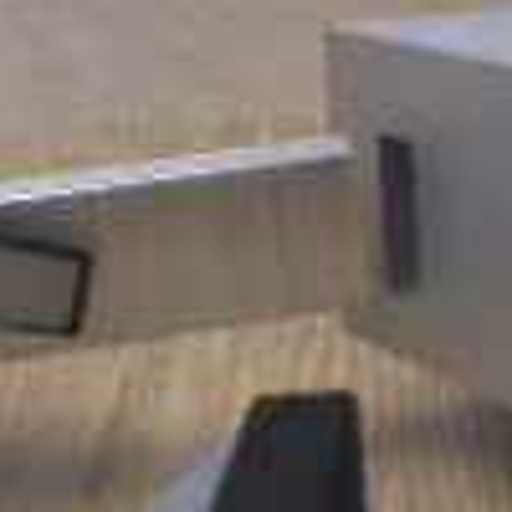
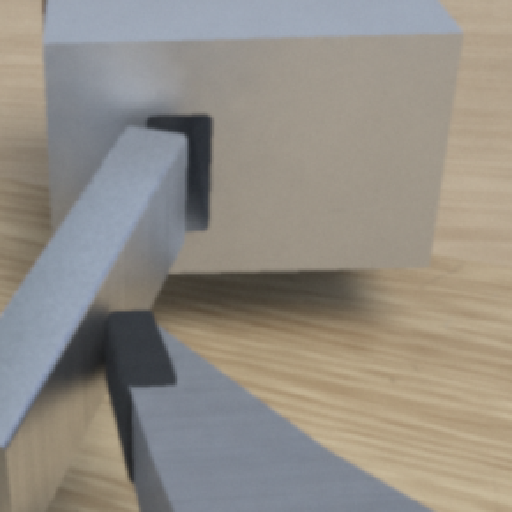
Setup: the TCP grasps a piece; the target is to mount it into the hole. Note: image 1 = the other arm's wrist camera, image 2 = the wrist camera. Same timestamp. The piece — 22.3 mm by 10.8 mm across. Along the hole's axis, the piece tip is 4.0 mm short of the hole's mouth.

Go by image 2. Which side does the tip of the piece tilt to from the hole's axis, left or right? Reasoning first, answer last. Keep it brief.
Tip at (155, 186)
50 mm back along its center line: (45, 375)
If it were straight, that would be at (174, 362)
The difference has a component of 132.2 px left
At about 7.37 px/mm, that's 132.2 / 7.37 = 17.9 mm
Its tail end leans asin(17.9 / 50) = 21° that way, so its tip points right
Answer: Right
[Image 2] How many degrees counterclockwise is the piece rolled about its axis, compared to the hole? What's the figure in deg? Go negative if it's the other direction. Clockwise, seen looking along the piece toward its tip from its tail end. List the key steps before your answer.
Across its tip, its midline runs from (125, 181) to (186, 192)
Matched to the hole, that would run from (125, 182) to (186, 191)
So it's rolled about 1° clockwise
Answer: -1
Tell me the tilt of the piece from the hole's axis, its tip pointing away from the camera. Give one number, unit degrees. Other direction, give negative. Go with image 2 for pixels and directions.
-2
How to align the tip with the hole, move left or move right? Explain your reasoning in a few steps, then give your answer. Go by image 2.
Tip at (155, 186), hole at (178, 175)
Gap along the axis ≈ 4.0 mm
Pushed straight in, it lands at (154, 176)
Its miss has a component of 23.9 px left
Scale that way ≈ 5.8 px/mm
Offset = 23.9 / 5.8 = 4.1 mm
Answer: Right
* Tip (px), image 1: (359, 218)
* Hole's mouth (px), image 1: (398, 218)
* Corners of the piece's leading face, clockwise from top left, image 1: (345, 132), (350, 147), (373, 306), (368, 287)
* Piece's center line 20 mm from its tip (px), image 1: (212, 240)
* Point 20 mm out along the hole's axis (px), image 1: (261, 237)
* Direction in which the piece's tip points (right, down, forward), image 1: [0.97, -0.15, 0.18]
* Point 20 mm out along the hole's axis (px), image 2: (186, 233)
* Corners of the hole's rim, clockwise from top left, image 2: (145, 115), (213, 113), (209, 231), (145, 232)
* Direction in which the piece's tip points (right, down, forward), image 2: [0.35, -0.56, 0.75]
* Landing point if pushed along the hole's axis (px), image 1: (386, 215)
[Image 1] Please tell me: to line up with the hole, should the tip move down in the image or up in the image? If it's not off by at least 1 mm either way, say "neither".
neither
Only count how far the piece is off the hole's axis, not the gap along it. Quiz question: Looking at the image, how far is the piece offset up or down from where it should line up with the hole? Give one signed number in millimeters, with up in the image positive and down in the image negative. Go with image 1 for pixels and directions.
+0.7 mm
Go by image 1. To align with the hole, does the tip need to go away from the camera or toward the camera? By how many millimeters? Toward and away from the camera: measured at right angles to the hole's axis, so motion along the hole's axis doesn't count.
4.1 mm toward
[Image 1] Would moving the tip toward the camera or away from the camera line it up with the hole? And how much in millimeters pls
4.1 mm toward
